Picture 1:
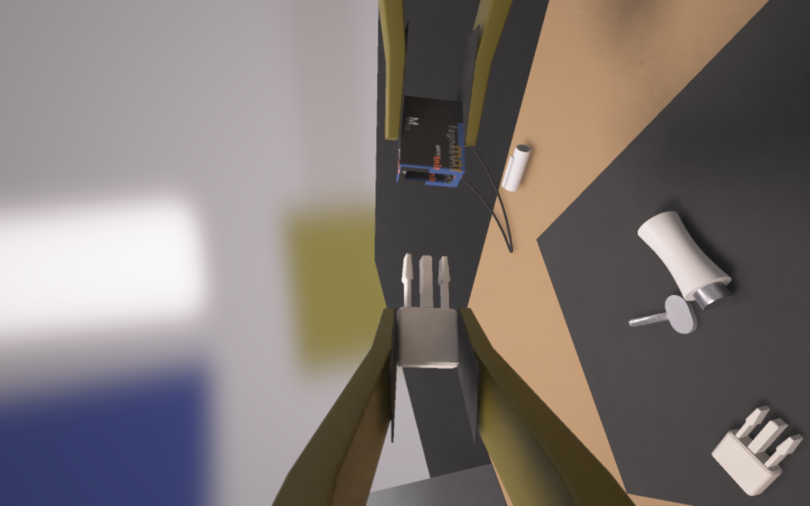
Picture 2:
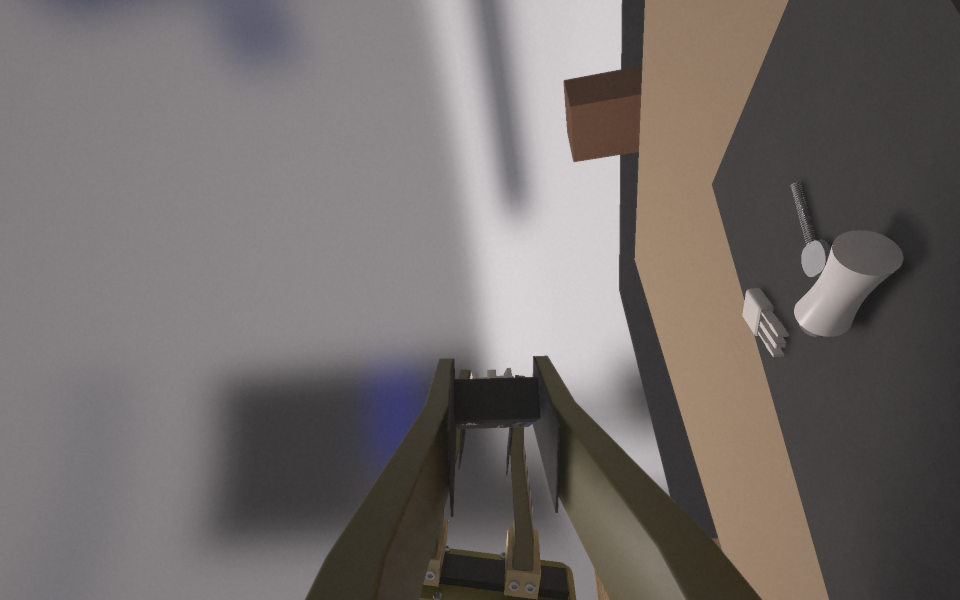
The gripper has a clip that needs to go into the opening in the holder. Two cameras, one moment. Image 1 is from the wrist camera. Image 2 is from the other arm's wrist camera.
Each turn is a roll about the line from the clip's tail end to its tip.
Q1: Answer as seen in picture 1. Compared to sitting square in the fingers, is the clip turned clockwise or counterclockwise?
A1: clockwise
